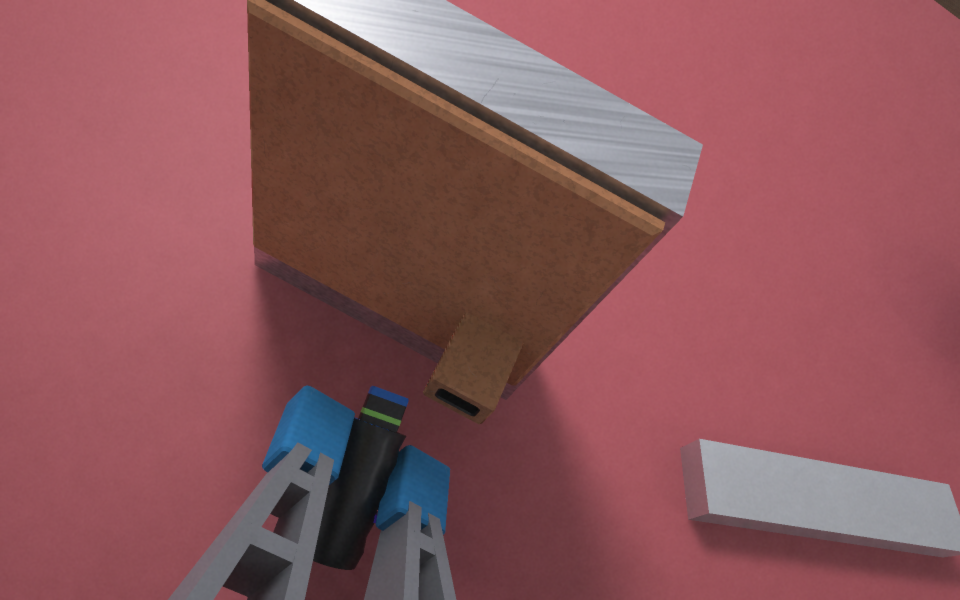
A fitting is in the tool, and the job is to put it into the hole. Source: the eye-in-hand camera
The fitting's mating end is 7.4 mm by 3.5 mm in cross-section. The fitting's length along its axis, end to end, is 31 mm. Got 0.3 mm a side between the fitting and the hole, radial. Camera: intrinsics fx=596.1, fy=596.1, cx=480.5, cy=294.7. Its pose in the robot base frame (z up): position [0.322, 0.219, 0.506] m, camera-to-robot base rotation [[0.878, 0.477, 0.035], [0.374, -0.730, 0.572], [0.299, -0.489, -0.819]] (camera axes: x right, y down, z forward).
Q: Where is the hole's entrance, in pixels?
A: (457, 402)
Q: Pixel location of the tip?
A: (390, 392)
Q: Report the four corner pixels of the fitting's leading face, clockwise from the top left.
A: (370, 385), (373, 385), (409, 399), (405, 398)
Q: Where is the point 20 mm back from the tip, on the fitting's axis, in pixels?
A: (350, 496)
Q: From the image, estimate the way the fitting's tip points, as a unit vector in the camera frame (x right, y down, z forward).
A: [0.33, -0.92, 0.23]
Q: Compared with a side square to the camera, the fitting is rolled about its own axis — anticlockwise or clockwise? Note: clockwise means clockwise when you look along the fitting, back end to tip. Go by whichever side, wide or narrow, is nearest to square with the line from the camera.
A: Clockwise
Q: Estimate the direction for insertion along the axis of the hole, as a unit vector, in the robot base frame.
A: [0.00, 1.00, 0.00]
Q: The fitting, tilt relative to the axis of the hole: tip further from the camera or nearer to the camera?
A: Nearer
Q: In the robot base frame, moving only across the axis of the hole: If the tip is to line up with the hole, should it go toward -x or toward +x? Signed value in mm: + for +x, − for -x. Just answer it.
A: +12.0
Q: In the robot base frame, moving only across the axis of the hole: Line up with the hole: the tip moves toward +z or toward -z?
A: +z
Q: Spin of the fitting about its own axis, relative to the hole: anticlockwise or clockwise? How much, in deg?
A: 11 degrees clockwise
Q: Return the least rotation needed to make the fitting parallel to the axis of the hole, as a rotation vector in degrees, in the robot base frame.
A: [-21, 0, -8]
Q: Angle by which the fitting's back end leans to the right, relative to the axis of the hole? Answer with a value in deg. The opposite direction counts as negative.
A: +7
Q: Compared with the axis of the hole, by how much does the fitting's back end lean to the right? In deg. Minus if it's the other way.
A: +7
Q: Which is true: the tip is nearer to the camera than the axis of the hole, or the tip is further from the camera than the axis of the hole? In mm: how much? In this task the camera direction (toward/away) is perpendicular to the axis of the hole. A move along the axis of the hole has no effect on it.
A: 4.6 mm further
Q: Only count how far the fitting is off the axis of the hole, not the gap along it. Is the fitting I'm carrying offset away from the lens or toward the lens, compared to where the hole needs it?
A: It's offset away from the lens.
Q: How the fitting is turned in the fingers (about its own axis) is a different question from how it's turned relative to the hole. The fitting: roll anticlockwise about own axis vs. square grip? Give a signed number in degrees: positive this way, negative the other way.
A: +9
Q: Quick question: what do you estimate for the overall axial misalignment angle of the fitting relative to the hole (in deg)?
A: 23
